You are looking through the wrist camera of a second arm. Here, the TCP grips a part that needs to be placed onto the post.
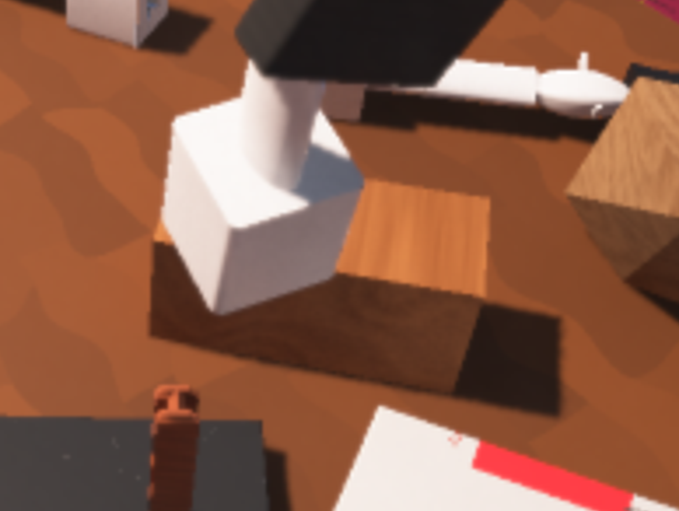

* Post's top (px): (177, 399)
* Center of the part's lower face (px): (246, 245)
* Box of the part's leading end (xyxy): [158, 177, 337, 318]
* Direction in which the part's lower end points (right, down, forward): [0.00, 0.53, 0.85]
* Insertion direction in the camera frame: [0.02, 0.68, 0.73]
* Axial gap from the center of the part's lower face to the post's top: 24 mm
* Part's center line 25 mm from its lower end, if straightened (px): (267, 79)
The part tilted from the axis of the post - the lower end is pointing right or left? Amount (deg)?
Left, 3.1 degrees
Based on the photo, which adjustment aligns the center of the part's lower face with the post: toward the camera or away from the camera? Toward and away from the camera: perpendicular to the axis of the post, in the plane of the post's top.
Toward
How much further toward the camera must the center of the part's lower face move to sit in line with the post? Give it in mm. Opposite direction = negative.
6
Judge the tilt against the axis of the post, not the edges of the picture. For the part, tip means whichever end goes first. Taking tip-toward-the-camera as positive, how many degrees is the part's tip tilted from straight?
-10.8 degrees
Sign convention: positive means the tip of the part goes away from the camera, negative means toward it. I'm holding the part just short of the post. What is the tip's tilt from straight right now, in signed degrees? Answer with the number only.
10.8
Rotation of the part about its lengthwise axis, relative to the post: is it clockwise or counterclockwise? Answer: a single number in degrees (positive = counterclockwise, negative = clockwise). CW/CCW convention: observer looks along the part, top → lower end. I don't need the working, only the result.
23.6
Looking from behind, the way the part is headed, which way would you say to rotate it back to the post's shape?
Clockwise.
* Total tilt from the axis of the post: 11.2 degrees
